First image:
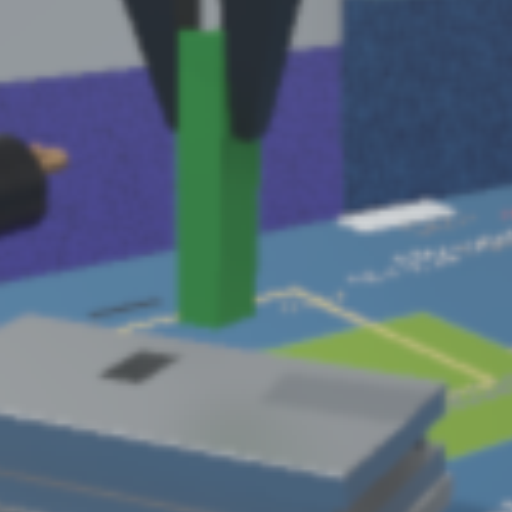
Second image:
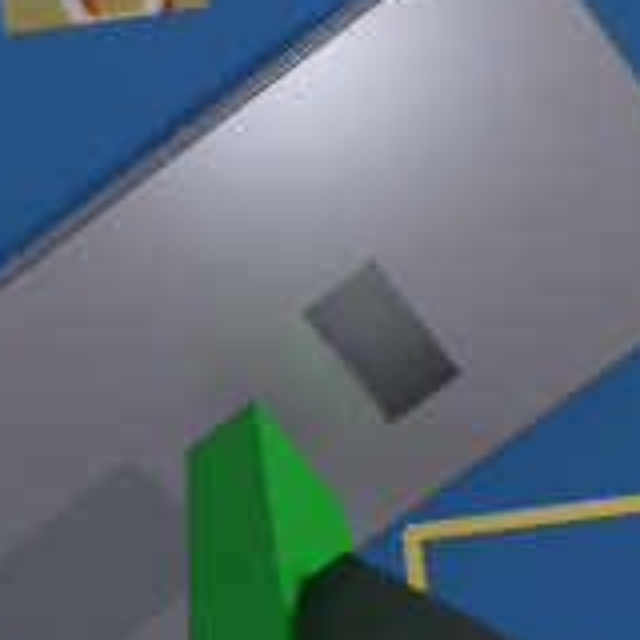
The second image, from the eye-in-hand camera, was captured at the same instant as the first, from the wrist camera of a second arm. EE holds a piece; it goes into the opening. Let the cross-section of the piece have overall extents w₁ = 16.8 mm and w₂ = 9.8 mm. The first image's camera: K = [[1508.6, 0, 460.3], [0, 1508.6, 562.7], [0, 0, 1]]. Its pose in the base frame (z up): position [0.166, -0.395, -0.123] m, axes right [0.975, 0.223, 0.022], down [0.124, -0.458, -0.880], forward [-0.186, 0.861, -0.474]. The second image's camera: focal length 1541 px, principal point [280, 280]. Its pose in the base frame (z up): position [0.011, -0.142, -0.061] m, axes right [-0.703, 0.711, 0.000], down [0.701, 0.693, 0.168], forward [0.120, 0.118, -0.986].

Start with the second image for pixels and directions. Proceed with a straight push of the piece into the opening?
No. Swing the piece's back end 4° left and 6° toward the top of the picture, pivoting on its tip. Shift the piece 14.0 mm right and 12.9 mm toward the top of the picture. Then guide it straight in.
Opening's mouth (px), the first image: [139, 366]
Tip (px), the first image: [216, 319]
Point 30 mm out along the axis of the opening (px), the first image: [128, 232]
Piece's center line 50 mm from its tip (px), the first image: [221, 73]
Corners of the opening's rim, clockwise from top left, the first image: [95, 376], [139, 350], [181, 357], [139, 384]
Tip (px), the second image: [265, 478]
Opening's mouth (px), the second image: [381, 343]
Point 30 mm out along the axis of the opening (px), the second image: [400, 404]
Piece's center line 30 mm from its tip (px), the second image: [282, 603]
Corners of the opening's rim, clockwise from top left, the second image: [301, 312], [374, 258], [461, 374], [389, 426]
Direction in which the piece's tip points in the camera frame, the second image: [-0.06, -0.27, 0.96]
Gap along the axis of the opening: 13.0 mm
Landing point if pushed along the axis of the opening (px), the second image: [266, 447]
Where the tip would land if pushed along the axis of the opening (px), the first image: [220, 376]

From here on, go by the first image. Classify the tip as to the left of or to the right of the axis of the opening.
Right

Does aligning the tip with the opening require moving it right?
No
